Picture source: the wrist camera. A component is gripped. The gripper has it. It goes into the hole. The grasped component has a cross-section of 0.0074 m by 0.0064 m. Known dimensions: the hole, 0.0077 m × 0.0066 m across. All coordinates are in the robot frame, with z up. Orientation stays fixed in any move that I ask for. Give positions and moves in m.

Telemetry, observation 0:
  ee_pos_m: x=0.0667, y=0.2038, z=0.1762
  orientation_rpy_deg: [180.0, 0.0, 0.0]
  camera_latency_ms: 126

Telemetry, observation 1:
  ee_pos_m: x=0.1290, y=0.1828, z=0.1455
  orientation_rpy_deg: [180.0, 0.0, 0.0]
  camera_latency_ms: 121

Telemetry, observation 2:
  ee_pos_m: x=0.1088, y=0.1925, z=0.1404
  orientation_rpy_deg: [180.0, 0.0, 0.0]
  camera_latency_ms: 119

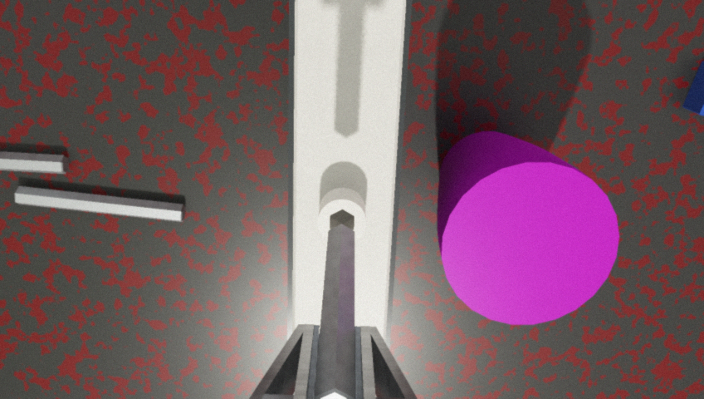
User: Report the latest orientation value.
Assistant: [180.0, 0.0, 0.0]

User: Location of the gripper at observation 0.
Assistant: x=0.0667, y=0.2038, z=0.1762

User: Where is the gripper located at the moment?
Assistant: x=0.1088, y=0.1925, z=0.1404
